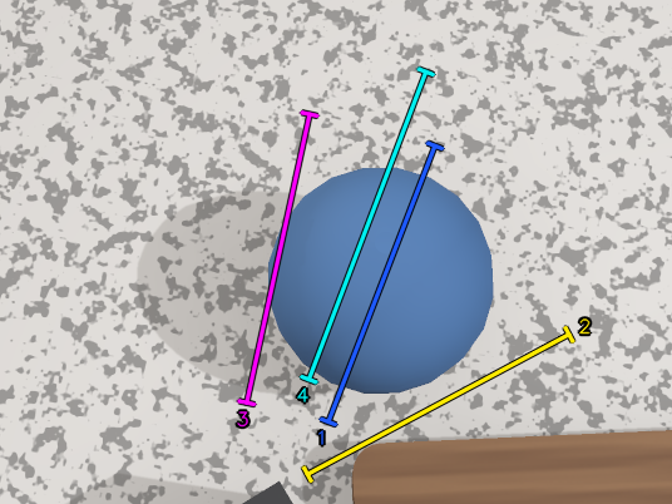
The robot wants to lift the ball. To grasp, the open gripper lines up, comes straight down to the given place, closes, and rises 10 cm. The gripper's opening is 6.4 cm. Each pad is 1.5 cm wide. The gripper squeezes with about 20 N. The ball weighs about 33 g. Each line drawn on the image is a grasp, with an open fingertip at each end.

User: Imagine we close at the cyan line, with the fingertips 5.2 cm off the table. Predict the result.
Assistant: The fingers miss it, and close on air.
